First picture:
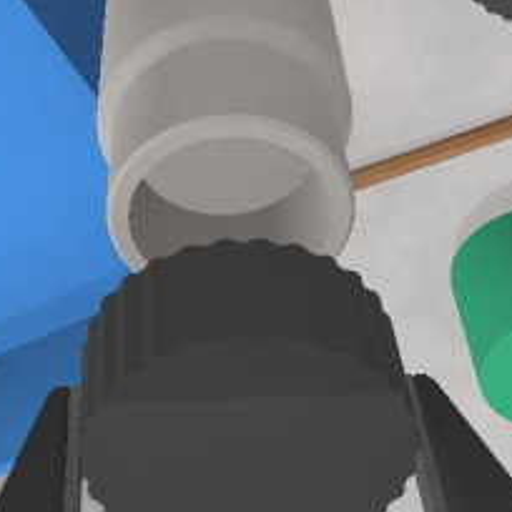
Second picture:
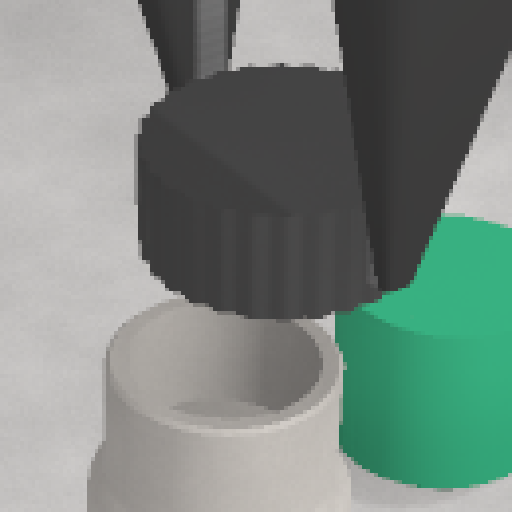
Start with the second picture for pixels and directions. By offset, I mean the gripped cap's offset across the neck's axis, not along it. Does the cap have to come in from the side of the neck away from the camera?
Yes
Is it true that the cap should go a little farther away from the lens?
No
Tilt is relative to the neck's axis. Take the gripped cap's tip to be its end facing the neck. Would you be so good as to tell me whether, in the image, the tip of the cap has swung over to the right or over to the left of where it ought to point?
It has swung 2° over to the right.
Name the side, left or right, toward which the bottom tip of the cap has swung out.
right
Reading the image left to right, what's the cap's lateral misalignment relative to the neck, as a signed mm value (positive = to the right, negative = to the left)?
+6.0 mm
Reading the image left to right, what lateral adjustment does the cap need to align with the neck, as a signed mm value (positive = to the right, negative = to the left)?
-6.0 mm
